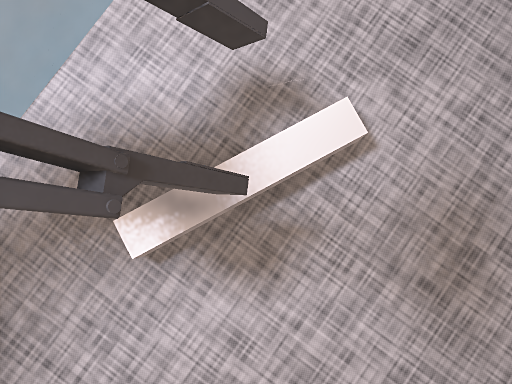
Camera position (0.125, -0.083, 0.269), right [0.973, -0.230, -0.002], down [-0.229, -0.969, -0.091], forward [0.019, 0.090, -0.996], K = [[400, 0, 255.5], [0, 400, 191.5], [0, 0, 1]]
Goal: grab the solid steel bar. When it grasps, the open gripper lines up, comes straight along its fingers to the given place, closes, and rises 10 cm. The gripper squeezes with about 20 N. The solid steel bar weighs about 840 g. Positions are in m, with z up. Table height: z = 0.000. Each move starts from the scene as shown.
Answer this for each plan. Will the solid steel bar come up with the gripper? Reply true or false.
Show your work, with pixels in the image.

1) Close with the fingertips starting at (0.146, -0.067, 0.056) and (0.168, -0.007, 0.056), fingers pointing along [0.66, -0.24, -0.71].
Open fingertips: (287, 189) and (300, 74)
Their height above the table: 0.056 m
Way in: clear.
Between the pads: nothing. They close 0.032 m short of it.
Answer: false

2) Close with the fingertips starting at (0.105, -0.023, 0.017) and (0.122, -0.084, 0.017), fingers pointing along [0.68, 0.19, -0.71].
Open fingertips: (204, 143) and (252, 231)
Their height above the table: 0.017 m
Way in: clear.
The fingers overlap it by 0.024 m from their tips.
Width at the pads: 0.025 m
Once gripped, the pads press on it head-on.
Weight: about 840 g
Center of mass: (242, 178)
The pads can hold that.
Answer: true

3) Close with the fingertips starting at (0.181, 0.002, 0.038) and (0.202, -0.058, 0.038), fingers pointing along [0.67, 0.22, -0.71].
Open fingertips: (315, 66) and (374, 156)
Their height above the table: 0.038 m
Way in: clear.
Between the pads: nothing. They close 0.007 m short of it.
Answer: false
